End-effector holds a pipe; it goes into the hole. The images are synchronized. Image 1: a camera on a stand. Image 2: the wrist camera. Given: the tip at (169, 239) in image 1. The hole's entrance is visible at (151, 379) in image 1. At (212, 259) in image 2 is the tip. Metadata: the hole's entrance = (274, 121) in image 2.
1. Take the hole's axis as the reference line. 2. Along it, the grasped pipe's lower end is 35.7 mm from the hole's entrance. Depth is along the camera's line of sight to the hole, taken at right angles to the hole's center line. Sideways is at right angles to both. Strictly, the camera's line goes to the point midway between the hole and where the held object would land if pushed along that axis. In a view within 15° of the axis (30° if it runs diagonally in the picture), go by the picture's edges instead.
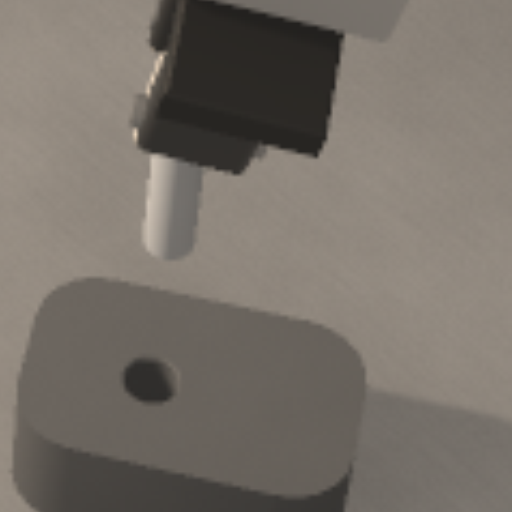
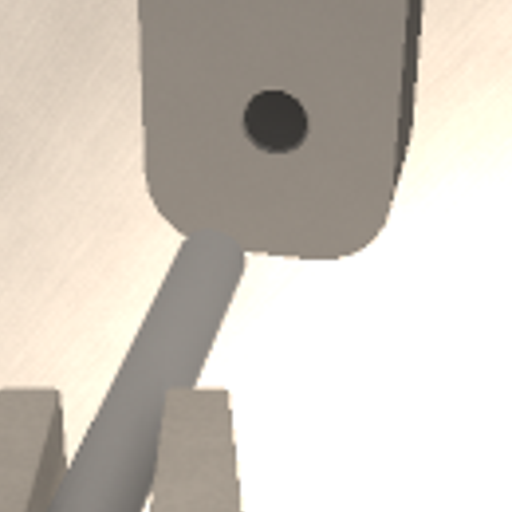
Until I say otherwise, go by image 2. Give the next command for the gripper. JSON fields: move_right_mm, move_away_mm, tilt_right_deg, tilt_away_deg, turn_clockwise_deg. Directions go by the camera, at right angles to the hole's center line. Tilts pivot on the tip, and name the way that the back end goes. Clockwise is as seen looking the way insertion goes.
{"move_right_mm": -0.2, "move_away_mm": 0.2, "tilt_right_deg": 0, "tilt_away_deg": 0, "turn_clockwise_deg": 0}
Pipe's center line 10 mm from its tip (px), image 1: (173, 197)
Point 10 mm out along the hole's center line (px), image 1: (156, 341)
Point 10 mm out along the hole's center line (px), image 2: (258, 156)
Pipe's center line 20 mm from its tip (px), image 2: (165, 360)
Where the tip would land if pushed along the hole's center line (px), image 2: (276, 120)
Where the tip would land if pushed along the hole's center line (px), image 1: (152, 381)
